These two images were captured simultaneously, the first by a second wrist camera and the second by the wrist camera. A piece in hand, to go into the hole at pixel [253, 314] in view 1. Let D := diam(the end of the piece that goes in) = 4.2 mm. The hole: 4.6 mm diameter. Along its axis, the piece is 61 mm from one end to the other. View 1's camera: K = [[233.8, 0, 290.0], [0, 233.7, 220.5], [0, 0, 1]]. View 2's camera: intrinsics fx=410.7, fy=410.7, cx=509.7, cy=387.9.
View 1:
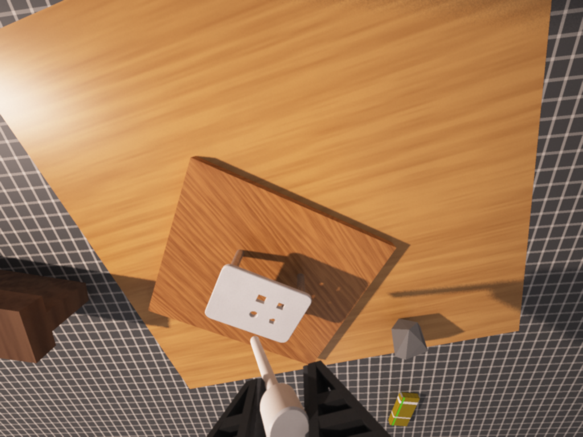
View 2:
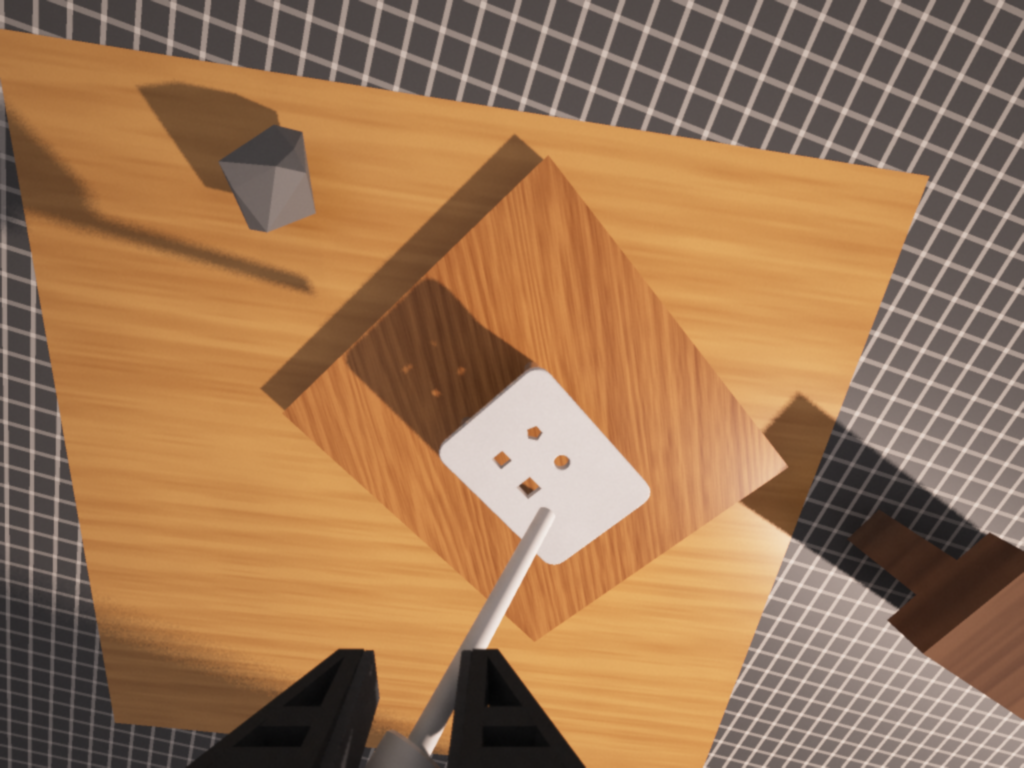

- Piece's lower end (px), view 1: x=254, y=340
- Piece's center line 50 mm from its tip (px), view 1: x=279, y=404
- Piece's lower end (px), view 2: x=546, y=513
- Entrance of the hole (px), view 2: x=561, y=462
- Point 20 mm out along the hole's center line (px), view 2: x=571, y=500
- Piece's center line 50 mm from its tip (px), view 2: x=412, y=758
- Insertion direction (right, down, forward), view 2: [0.00, -0.28, 0.96]
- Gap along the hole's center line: 21.7 mm
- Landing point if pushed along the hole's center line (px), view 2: x=540, y=470
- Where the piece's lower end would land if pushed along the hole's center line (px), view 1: x=260, y=308
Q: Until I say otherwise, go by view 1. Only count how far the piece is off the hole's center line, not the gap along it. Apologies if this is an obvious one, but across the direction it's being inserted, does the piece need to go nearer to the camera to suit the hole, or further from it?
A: further
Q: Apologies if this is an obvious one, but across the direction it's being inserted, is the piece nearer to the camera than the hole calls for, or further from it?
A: nearer
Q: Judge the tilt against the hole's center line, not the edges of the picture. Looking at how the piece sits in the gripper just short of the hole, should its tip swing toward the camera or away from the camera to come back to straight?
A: Its tip should swing 32° toward the camera.
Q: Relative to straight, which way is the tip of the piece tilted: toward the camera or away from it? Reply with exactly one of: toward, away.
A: away
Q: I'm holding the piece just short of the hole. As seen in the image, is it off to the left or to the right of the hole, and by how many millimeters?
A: To the right, 3.4 mm
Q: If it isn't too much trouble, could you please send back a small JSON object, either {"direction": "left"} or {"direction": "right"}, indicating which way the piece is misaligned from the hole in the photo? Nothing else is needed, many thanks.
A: {"direction": "right"}
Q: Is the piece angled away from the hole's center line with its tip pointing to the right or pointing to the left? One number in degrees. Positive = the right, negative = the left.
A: -11
